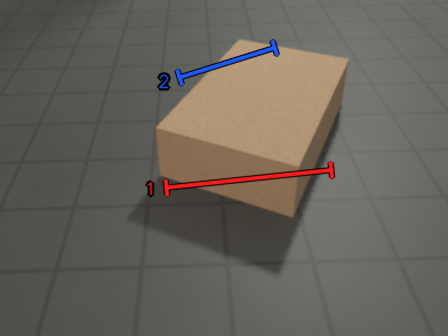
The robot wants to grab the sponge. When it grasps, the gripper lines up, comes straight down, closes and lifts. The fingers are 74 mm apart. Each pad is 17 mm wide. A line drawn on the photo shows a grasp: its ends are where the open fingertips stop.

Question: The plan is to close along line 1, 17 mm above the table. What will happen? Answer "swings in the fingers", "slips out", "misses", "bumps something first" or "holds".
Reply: slips out
